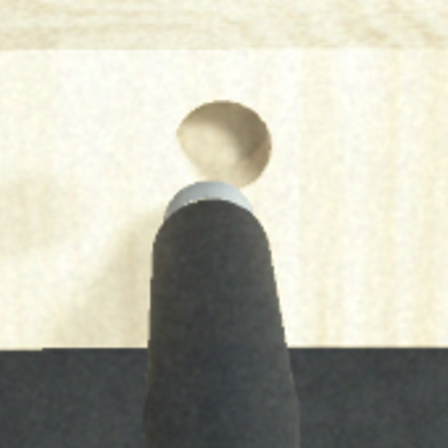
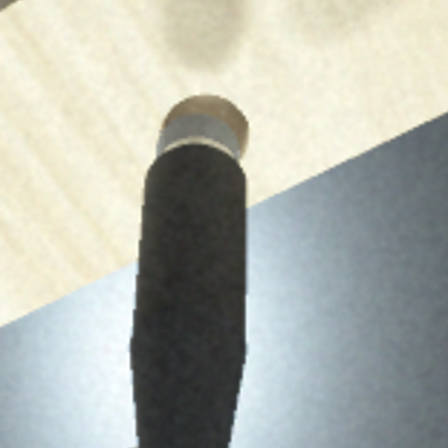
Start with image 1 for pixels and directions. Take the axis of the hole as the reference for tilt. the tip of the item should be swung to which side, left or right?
right

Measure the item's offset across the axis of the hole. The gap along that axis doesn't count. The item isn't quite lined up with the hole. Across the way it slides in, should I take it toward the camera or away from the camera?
toward

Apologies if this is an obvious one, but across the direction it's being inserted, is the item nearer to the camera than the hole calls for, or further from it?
further

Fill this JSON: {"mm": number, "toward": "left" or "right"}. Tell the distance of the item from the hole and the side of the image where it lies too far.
{"mm": 1.4, "toward": "left"}

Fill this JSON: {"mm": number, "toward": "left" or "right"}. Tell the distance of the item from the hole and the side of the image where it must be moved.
{"mm": 1.4, "toward": "right"}

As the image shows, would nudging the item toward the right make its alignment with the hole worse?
No

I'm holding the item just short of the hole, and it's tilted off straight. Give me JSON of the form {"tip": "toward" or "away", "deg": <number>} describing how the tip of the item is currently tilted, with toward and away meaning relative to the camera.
{"tip": "away", "deg": 2}
